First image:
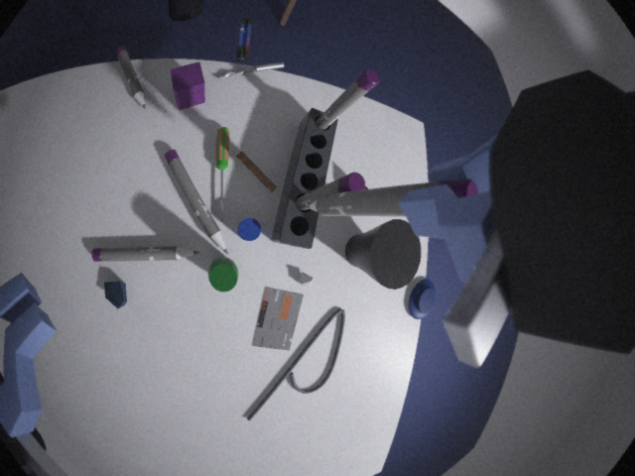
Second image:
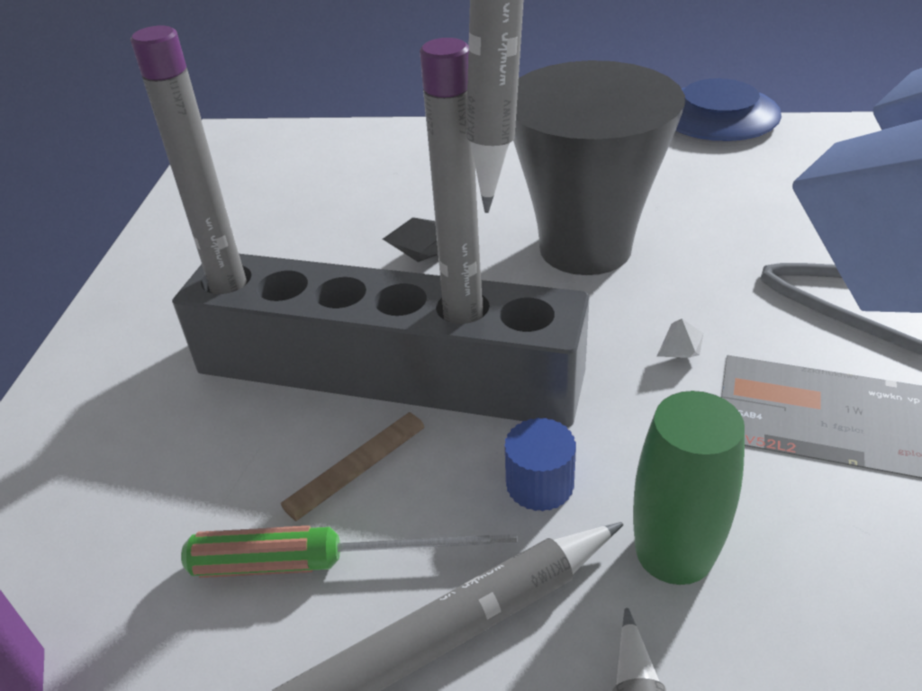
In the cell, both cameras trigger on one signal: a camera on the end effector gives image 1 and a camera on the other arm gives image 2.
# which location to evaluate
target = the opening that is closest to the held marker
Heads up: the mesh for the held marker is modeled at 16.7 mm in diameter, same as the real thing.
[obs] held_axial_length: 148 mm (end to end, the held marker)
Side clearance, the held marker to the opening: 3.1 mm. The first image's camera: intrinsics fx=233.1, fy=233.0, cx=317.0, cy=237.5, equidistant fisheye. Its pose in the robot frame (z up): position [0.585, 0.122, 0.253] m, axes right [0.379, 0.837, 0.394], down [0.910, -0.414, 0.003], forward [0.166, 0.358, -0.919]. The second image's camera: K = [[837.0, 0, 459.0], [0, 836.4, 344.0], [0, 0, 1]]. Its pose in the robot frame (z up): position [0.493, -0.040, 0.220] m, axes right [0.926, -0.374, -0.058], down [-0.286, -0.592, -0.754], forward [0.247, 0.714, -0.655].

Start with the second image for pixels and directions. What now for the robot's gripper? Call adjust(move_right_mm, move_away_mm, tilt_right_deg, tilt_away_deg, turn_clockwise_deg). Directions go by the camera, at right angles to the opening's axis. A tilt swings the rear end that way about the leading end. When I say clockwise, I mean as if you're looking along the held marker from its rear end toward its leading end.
adjust(14.7, 10.7, -5, -6, 0)
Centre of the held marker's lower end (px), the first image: (308, 206)
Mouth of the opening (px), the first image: (299, 226)
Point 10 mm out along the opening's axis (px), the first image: (302, 225)
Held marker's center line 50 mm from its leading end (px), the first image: (340, 204)
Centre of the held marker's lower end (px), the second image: (486, 212)
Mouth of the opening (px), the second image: (527, 314)
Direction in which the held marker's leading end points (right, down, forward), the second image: [-0.02, 0.82, 0.58]
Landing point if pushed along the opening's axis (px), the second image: (491, 331)
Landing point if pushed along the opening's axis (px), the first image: (290, 213)

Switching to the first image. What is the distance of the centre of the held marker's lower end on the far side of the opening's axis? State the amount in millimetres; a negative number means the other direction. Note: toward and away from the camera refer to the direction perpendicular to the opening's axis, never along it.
-7.1

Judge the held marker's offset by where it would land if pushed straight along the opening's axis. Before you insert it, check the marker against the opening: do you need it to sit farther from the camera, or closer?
Farther

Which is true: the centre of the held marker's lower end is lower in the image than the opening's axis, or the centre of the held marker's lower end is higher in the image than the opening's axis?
Higher

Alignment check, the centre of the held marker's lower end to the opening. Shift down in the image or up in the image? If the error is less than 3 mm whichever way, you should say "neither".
Down

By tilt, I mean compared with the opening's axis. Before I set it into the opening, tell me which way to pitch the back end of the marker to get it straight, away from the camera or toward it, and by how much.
Toward the camera by 5°

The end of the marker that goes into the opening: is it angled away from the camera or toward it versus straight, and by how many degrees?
Toward the camera, 5°
